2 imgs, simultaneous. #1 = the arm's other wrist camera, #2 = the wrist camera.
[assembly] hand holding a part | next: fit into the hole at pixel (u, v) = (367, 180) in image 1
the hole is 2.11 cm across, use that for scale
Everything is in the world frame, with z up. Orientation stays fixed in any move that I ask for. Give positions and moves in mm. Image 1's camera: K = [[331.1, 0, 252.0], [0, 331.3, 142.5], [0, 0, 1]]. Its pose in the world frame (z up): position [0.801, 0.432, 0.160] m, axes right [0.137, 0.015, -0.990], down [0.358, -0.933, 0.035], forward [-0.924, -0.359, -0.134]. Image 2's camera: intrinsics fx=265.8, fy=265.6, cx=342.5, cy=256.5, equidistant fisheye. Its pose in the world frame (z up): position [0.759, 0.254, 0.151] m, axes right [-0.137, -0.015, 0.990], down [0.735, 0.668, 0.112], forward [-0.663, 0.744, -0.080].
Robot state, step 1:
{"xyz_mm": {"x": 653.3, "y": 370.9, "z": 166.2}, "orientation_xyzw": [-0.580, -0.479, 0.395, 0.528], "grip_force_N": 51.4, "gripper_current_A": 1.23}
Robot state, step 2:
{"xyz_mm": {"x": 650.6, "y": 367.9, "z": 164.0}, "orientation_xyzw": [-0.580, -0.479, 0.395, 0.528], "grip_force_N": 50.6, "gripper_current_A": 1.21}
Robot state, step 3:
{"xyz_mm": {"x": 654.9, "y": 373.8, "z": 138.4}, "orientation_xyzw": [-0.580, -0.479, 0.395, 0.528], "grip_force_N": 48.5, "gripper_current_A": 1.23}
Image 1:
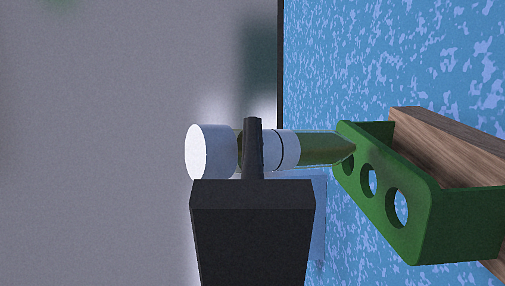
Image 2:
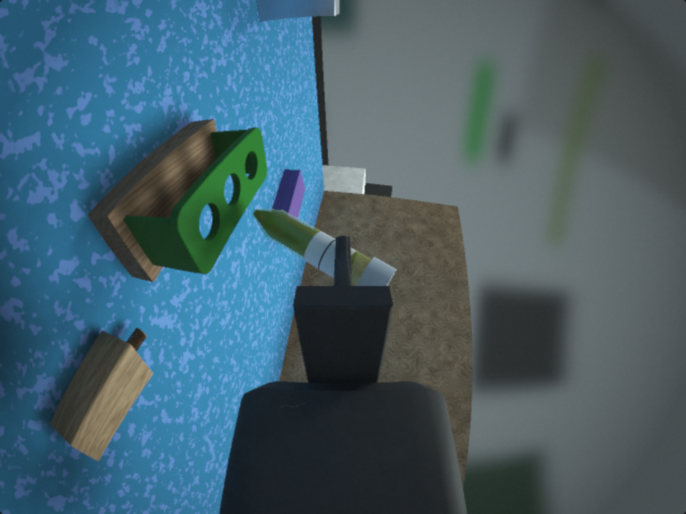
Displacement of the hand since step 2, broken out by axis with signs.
{"x": 4.3, "y": 5.9, "z": -25.6}

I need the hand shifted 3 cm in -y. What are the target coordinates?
{"x": 654.9, "y": 343.8, "z": 138.4}

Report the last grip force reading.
48.5 N
